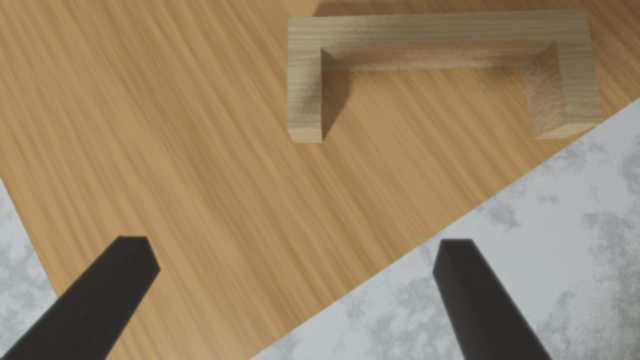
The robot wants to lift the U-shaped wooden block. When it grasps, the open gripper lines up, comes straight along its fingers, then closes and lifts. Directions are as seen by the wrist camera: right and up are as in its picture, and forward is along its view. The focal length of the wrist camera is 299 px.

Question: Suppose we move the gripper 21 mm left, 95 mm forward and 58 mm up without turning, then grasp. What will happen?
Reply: It's held firmly, and lifts cleanly.

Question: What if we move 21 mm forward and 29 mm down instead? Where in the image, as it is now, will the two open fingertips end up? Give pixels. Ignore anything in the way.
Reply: [186, 321] and [412, 325]

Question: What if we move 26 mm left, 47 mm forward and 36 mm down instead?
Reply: [153, 308] and [333, 311]
